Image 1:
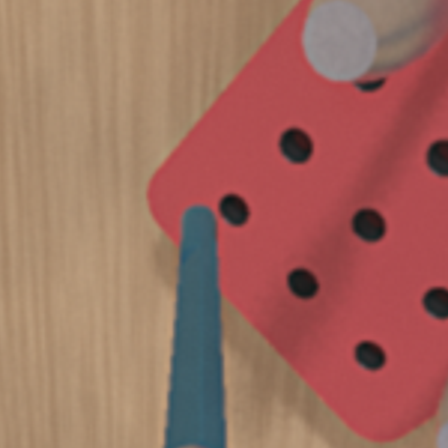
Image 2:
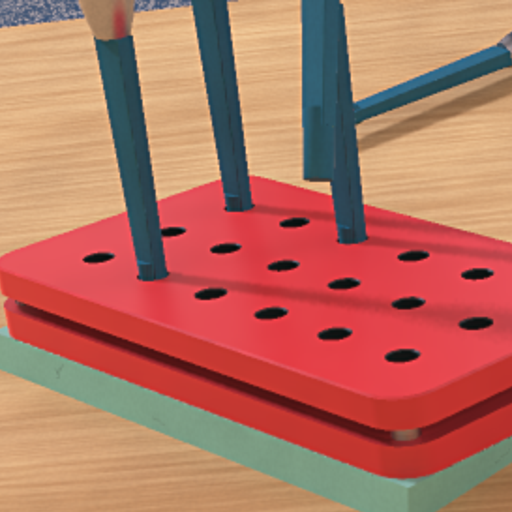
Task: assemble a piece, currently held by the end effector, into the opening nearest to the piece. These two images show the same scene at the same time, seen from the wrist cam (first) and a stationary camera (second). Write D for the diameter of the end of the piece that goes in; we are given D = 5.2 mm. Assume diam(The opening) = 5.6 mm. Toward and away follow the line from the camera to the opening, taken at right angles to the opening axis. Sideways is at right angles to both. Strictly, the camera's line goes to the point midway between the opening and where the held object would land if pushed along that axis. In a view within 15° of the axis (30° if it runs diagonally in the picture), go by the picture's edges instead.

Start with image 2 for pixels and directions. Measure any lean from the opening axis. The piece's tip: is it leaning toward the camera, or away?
toward
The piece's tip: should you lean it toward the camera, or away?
away
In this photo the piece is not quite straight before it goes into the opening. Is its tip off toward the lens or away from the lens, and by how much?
Toward the lens, 26°
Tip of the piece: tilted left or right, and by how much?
Left by 8°
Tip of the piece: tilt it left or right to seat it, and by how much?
Right by 8°
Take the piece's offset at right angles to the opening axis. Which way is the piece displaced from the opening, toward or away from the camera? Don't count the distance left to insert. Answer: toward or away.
toward
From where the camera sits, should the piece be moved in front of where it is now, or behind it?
behind
